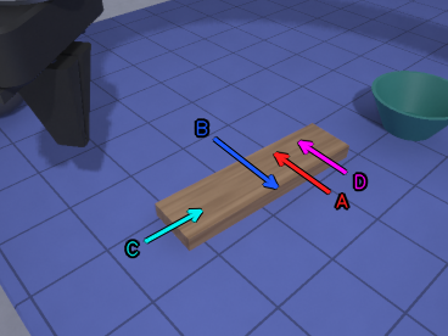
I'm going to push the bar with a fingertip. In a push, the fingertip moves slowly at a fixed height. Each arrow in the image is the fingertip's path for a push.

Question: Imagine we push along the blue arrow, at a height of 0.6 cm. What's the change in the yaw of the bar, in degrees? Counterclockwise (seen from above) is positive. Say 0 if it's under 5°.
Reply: -27
